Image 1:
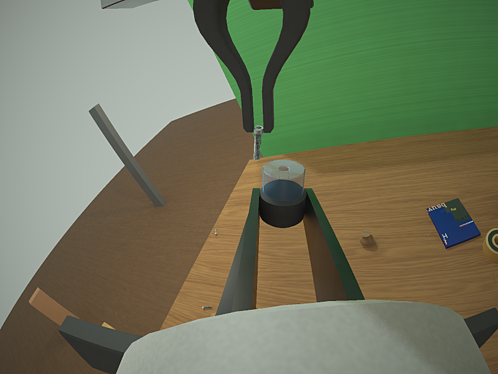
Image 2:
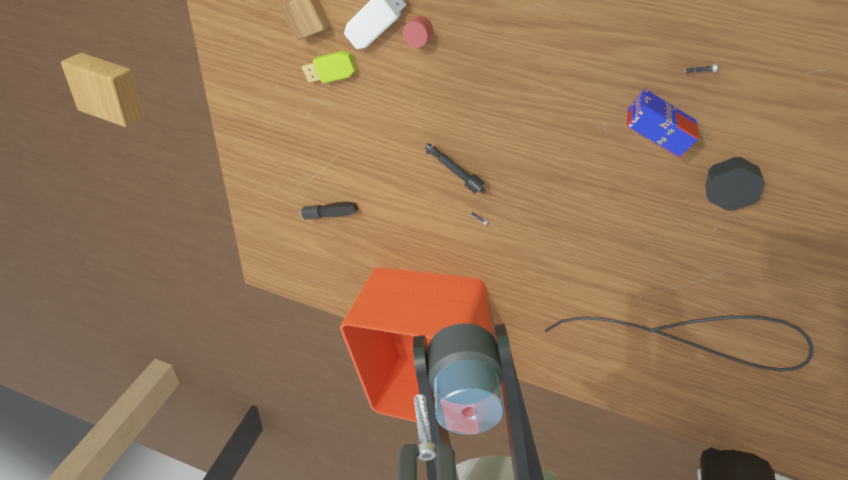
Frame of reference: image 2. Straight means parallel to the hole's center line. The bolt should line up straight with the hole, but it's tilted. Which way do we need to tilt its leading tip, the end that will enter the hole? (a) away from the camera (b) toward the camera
a

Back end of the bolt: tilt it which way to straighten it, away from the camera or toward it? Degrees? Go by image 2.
Toward the camera, 7.9°

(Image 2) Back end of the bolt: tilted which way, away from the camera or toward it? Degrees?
Away from the camera, 7.9°

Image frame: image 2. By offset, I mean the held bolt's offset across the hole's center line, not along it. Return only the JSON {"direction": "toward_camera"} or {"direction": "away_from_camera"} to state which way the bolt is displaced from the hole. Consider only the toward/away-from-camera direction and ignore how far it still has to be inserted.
{"direction": "toward_camera"}

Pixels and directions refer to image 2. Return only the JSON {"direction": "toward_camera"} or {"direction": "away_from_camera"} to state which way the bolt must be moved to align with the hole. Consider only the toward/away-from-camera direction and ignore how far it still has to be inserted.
{"direction": "away_from_camera"}

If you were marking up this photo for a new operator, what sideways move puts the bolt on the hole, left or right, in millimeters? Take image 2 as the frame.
Right, 13 mm

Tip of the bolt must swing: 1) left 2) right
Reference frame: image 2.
2

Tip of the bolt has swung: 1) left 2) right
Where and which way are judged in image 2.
1

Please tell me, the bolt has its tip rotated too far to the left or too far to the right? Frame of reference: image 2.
Too far to the left.
